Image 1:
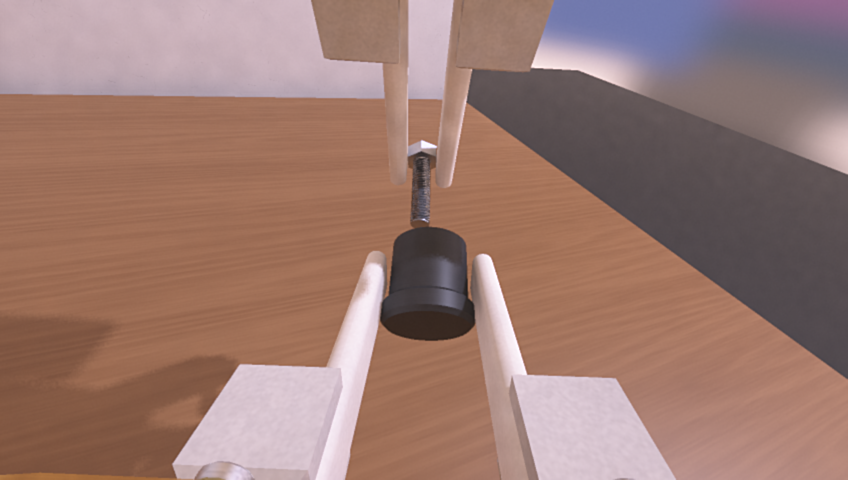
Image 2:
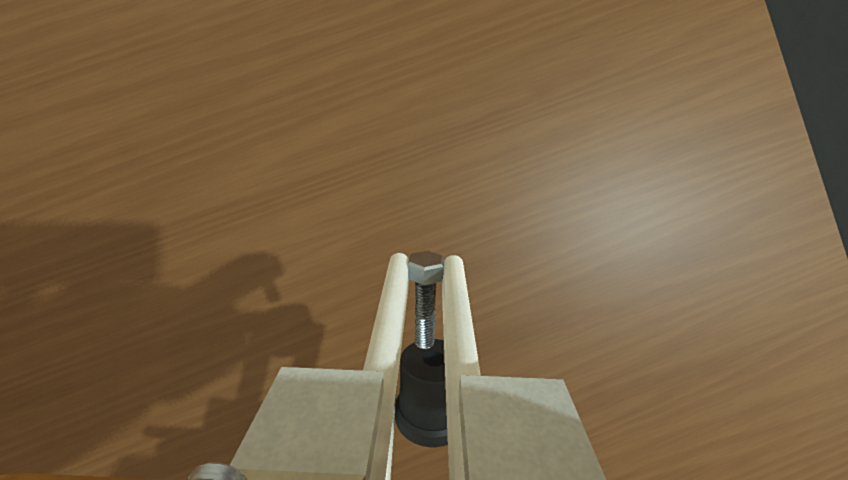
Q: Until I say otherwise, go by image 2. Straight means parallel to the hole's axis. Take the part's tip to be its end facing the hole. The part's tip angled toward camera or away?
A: away
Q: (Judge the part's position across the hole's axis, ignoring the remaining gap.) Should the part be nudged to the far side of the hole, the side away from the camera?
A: Yes
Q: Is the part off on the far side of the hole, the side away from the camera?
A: No
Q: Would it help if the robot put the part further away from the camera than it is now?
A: Yes
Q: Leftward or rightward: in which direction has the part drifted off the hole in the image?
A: Leftward
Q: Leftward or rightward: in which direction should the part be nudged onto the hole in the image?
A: Rightward
